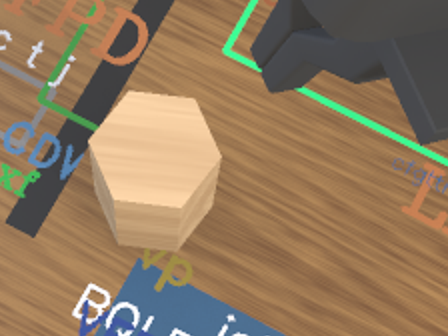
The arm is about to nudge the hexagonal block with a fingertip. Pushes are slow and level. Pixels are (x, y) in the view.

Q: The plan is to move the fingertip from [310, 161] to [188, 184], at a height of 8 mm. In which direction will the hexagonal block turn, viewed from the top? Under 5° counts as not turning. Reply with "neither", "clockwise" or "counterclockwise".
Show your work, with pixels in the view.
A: In the view, it goes mostly left.
The center of mass is at [154, 175]. Projected to the push's height, it's at [153, 190].
The push's line passes through the center of mass.
Pushing left, through the center of mass, slides it with almost no turn.
Answer: neither
